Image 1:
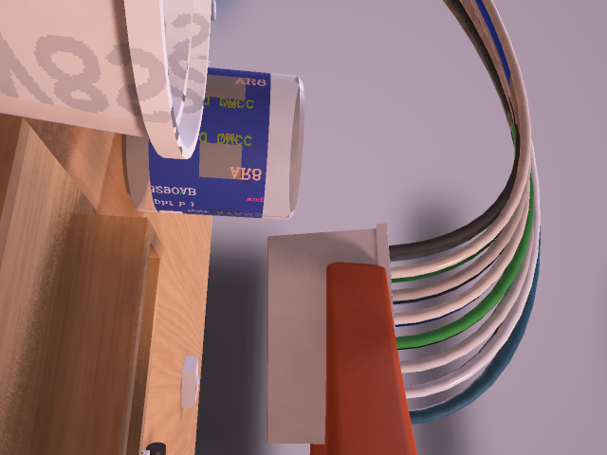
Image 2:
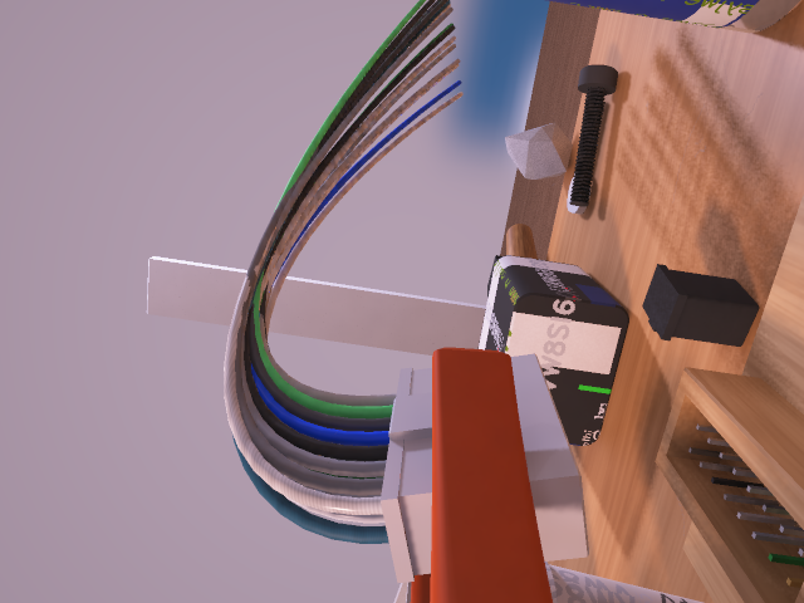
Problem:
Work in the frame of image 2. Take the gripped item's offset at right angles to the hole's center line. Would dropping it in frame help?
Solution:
Yes
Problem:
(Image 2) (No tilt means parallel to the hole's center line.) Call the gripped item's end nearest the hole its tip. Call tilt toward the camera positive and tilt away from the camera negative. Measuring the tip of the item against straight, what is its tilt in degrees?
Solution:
+11°
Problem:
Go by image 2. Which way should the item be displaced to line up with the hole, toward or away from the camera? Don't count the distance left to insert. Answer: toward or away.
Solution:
toward
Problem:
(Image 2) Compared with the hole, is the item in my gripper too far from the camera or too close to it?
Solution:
It's too far from the camera.
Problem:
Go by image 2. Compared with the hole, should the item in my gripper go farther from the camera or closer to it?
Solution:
It should go closer to the camera.
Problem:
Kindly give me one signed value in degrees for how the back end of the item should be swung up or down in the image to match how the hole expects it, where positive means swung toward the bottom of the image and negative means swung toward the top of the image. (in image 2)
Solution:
-15°
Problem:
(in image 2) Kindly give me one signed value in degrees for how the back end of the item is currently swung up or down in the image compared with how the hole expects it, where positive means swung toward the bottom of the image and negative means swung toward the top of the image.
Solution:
+15°
